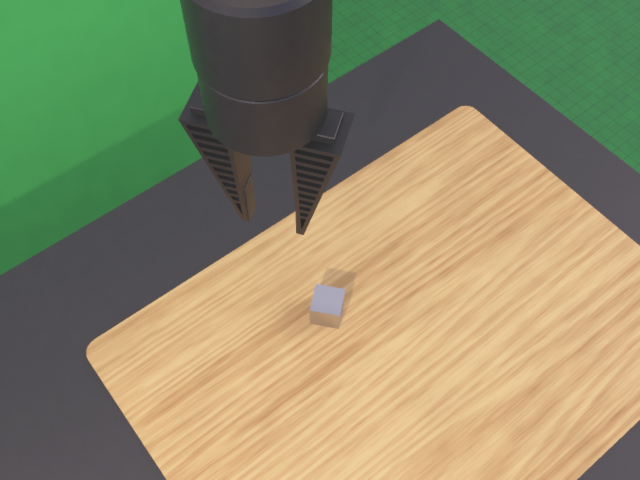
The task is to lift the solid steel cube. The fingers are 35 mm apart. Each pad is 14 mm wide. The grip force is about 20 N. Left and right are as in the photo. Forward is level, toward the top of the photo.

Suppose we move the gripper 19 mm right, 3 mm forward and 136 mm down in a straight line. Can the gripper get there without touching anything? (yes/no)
no
